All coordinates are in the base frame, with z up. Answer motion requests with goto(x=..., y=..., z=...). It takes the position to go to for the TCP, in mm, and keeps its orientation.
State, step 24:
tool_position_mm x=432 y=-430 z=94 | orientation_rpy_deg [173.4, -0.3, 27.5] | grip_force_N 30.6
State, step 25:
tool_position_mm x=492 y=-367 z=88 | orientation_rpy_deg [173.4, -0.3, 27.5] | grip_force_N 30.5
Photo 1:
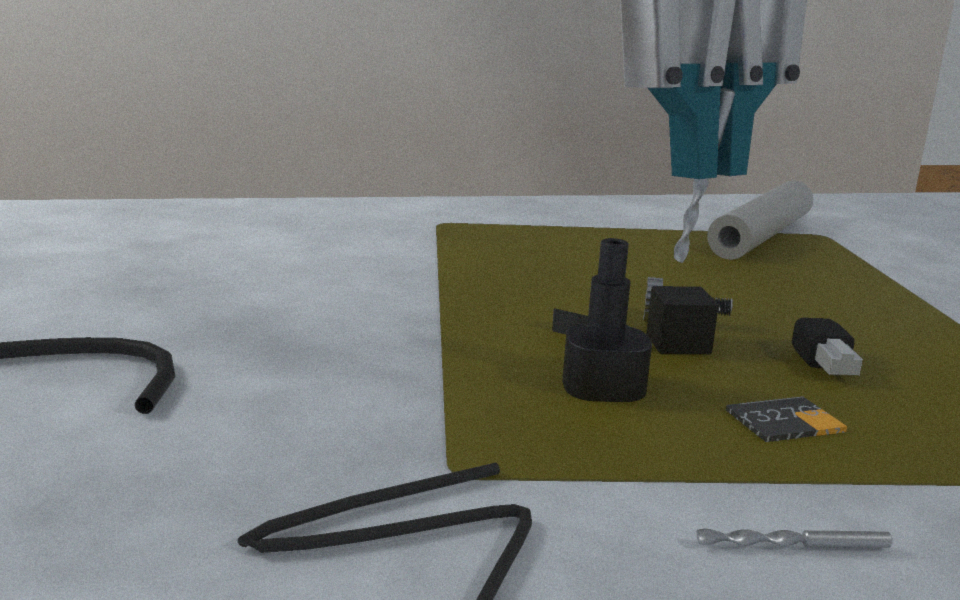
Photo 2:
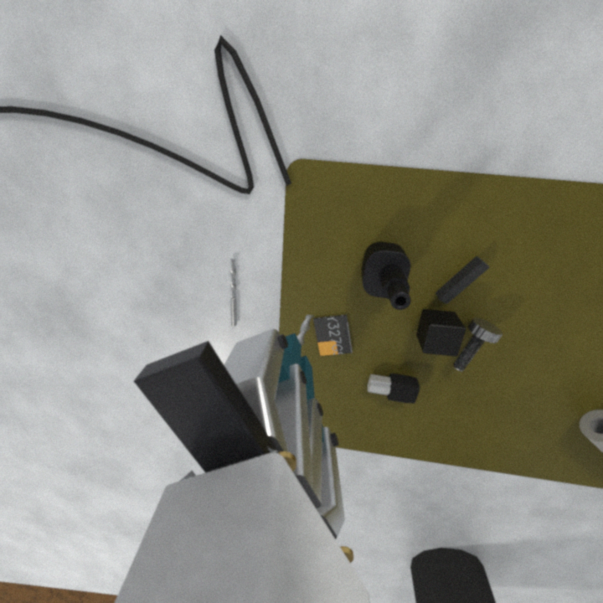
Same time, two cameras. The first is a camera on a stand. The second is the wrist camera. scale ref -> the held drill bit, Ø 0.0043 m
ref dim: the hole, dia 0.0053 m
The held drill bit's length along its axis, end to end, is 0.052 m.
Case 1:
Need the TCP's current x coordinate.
492 mm

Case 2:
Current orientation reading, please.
[173.4, -0.3, 27.5]

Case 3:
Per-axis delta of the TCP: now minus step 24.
x=60 y=63 z=-6
